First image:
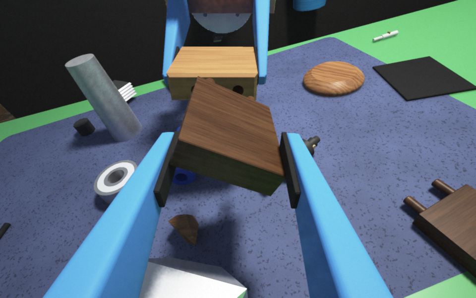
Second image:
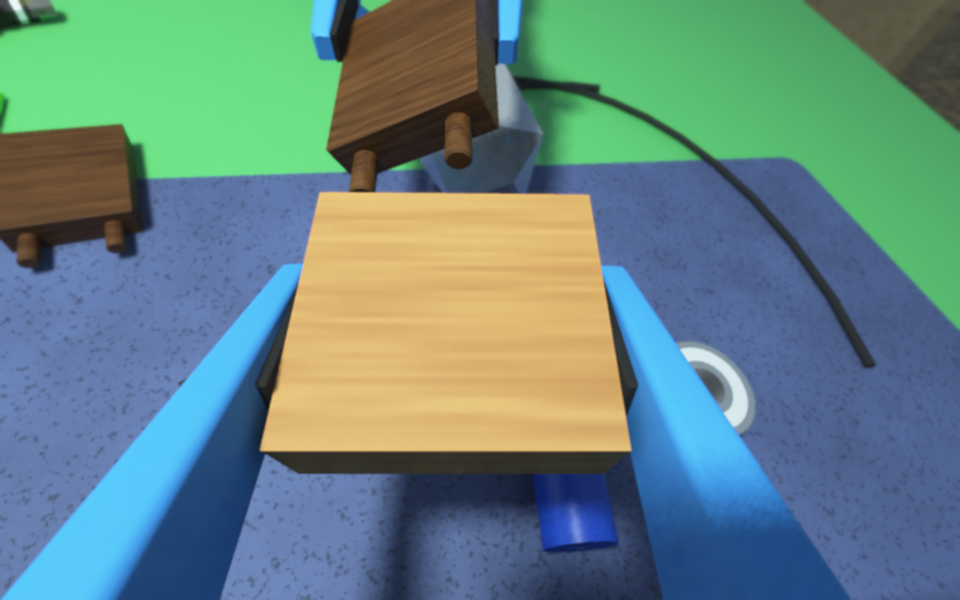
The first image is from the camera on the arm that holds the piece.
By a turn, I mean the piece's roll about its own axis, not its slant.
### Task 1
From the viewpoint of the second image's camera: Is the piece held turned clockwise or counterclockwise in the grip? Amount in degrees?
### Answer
counterclockwise, 25°

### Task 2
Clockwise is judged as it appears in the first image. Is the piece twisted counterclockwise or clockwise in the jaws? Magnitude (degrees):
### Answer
clockwise, 25°
